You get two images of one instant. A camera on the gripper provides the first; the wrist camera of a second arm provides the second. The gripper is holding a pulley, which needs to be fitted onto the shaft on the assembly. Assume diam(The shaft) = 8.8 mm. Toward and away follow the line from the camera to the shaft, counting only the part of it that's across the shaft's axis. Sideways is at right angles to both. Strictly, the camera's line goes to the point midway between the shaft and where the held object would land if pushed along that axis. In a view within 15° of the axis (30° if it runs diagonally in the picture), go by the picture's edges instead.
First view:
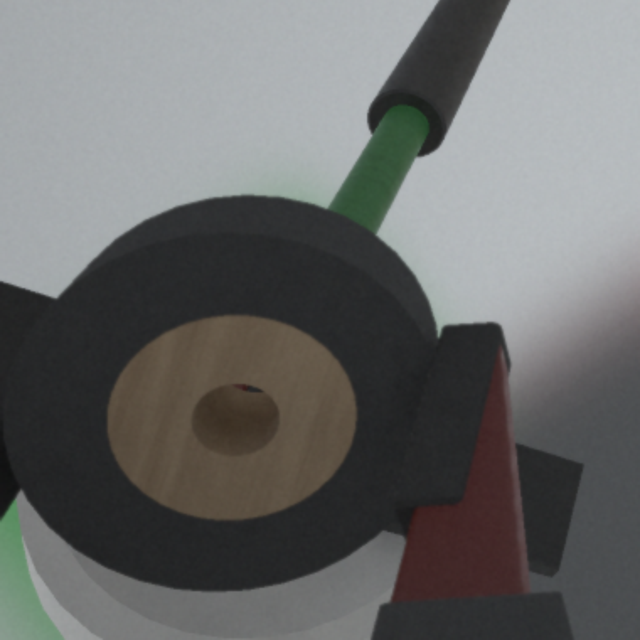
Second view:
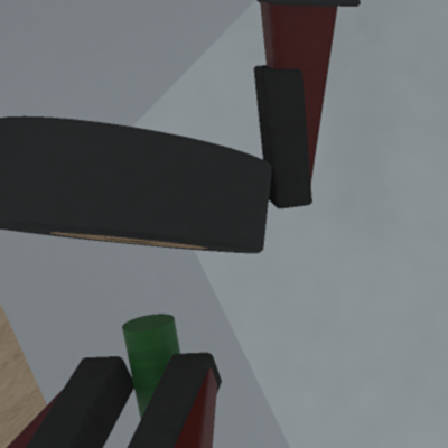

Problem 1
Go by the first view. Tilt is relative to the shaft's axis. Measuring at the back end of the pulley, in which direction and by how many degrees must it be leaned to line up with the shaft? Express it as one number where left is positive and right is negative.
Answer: +4°
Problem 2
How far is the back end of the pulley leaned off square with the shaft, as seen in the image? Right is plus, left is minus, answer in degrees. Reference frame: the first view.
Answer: 4°
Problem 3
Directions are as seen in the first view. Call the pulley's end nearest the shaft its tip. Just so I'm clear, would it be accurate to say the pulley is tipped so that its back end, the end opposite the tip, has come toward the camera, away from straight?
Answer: Yes
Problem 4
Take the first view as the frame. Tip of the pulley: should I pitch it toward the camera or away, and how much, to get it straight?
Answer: Toward, 20°
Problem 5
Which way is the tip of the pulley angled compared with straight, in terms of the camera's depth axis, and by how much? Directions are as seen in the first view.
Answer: Away from the camera, 20°
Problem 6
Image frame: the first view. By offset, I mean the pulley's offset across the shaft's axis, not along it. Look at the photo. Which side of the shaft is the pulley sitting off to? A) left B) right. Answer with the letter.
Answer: A
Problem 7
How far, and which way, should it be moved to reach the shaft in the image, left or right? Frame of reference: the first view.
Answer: 2 mm right
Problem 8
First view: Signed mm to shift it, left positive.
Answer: -2 mm
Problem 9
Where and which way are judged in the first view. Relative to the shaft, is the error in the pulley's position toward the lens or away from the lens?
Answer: Toward the lens
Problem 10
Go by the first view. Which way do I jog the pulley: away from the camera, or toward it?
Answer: away
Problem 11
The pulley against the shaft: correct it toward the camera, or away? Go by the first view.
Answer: away
